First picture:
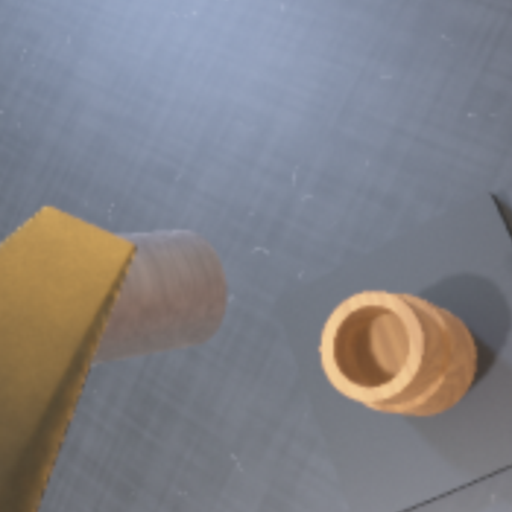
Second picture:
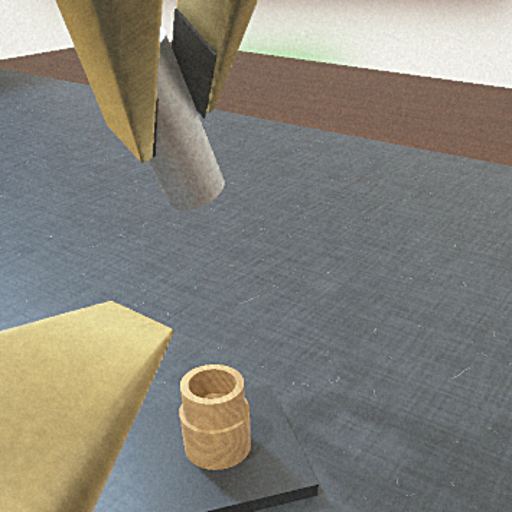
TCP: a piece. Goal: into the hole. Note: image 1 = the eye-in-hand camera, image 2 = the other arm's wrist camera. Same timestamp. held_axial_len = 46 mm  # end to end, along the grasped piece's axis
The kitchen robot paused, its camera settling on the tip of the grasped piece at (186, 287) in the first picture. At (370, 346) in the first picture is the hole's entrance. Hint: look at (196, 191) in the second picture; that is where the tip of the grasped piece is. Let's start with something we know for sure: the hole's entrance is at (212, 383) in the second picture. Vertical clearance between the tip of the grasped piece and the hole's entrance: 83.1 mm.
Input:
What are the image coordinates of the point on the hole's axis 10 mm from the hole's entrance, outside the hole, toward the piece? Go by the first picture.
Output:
(354, 341)
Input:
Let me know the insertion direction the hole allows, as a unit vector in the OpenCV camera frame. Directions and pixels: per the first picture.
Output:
[0.37, 0.21, 0.90]
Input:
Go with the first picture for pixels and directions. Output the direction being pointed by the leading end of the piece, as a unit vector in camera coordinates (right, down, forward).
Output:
[0.59, -0.07, 0.80]
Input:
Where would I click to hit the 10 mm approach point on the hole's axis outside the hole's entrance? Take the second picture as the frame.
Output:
(210, 365)
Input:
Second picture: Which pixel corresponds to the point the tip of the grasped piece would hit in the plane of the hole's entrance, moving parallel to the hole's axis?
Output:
(213, 382)
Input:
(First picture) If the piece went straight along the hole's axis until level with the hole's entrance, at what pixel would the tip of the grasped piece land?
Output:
(373, 343)
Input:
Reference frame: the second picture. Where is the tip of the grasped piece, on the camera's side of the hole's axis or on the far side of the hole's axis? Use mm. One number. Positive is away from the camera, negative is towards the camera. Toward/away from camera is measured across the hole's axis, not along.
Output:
+0.5
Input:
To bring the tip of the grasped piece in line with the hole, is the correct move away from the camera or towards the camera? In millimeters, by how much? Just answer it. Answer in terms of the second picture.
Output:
0.5 mm towards
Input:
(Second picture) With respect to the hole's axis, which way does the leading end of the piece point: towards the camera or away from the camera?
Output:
Away
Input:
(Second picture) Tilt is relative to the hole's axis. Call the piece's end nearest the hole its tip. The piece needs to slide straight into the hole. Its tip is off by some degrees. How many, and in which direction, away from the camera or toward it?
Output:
11.0 degrees, away from the camera.
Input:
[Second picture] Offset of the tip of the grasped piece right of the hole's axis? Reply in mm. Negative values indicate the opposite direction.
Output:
+0.7
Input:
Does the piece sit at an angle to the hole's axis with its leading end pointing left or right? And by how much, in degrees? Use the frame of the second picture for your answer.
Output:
18.1° right
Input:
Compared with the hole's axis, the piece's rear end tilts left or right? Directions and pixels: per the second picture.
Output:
Left
